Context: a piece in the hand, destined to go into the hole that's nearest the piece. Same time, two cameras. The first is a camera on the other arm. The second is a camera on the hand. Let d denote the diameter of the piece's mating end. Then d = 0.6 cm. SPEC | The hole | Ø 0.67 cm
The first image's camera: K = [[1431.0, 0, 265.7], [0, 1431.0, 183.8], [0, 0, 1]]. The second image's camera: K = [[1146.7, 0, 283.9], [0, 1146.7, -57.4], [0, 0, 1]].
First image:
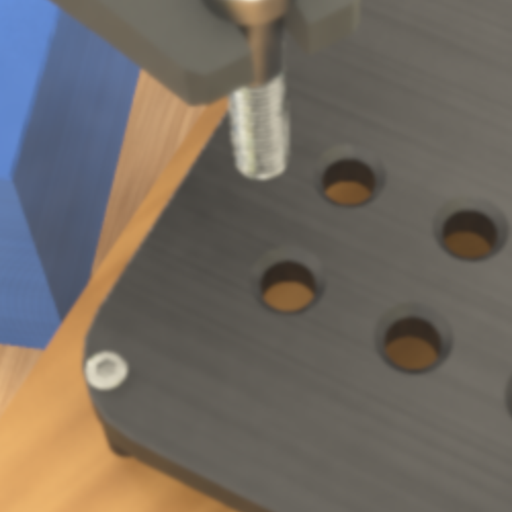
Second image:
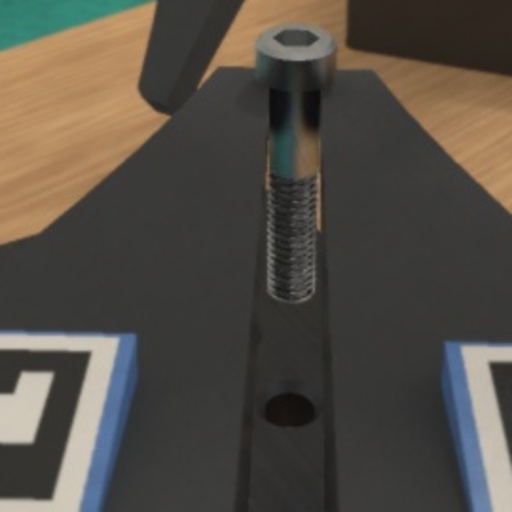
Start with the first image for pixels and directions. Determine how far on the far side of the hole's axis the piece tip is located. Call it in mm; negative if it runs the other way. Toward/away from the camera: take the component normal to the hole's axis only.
4
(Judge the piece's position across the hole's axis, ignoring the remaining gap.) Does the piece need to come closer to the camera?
Yes.
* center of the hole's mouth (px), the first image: [288, 280]
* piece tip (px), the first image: [262, 157]
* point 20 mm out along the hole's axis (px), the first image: [285, 193]
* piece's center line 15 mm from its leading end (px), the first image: [256, 75]
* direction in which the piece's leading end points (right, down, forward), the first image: [0.04, 0.52, 0.85]
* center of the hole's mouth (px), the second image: [289, 402]
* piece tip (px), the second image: [291, 289]
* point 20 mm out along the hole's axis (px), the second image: [290, 272]
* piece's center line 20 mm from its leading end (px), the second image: [294, 144]
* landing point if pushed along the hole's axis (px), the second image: [289, 428]
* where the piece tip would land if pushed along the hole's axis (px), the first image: [267, 250]
